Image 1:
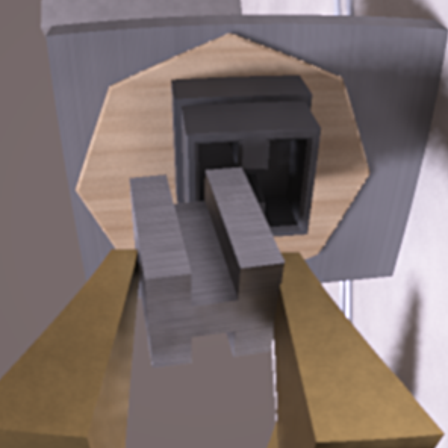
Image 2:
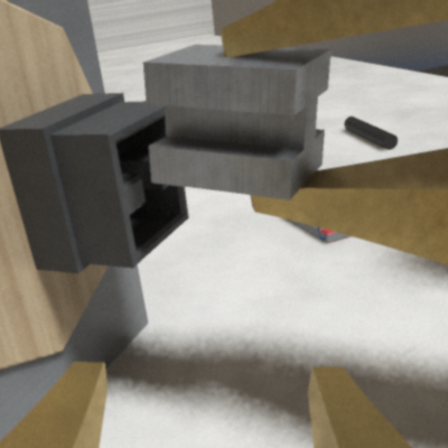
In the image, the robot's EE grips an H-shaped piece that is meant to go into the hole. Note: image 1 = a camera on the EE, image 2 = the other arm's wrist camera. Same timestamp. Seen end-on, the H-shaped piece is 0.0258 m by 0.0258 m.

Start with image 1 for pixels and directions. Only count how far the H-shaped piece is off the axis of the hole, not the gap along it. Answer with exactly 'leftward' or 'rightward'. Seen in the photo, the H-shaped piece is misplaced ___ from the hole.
leftward
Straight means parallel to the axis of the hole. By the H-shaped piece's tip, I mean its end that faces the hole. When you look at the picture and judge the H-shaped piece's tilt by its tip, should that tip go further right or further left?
The tip should go further right.
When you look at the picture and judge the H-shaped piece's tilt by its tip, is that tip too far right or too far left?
The tip is too far left.
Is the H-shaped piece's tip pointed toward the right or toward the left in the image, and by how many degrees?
Toward the left, 5°
